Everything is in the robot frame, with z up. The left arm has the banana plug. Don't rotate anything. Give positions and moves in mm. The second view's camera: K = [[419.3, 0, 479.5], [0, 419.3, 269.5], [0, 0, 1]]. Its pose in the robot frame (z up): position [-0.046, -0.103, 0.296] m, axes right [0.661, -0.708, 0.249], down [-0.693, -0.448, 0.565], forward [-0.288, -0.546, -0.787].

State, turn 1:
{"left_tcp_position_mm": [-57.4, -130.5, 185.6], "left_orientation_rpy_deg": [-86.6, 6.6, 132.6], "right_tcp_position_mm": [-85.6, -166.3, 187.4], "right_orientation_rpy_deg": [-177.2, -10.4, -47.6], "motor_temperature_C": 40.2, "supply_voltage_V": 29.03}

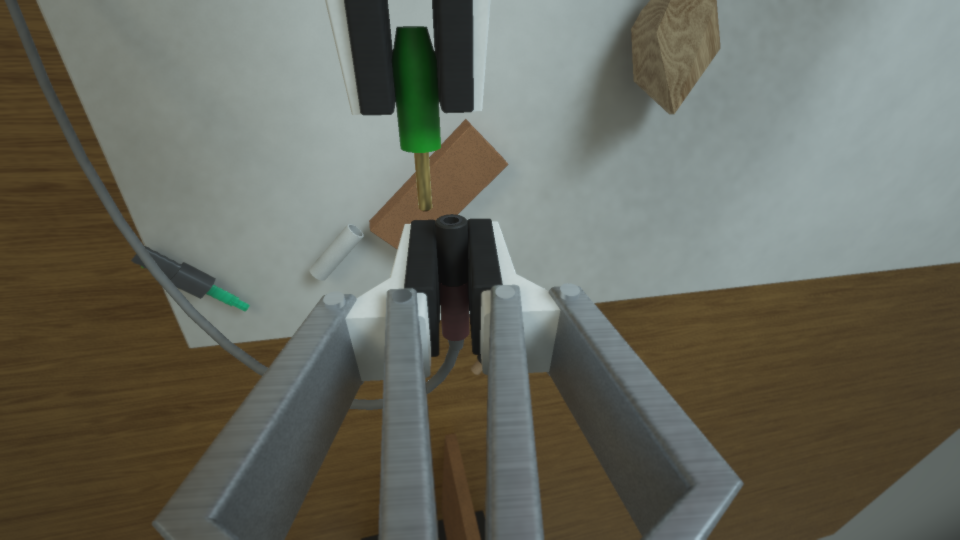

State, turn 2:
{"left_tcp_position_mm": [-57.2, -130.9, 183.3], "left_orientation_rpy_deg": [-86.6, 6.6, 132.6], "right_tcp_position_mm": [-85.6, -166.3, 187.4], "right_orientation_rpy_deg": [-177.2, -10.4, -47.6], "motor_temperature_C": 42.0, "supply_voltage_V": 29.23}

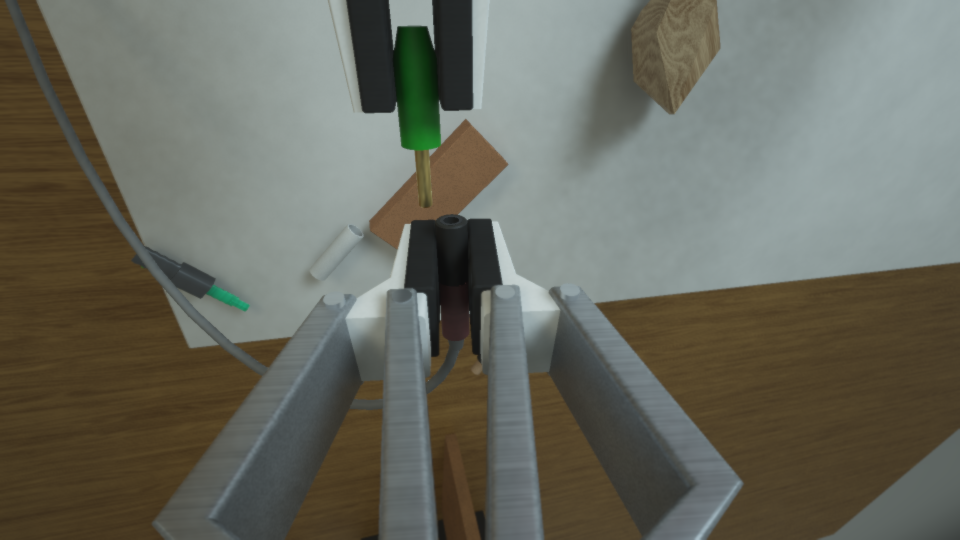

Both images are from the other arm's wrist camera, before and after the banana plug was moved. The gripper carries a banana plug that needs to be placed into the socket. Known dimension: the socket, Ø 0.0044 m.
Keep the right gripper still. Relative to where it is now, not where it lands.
[0.0, 0.0, 0.0]
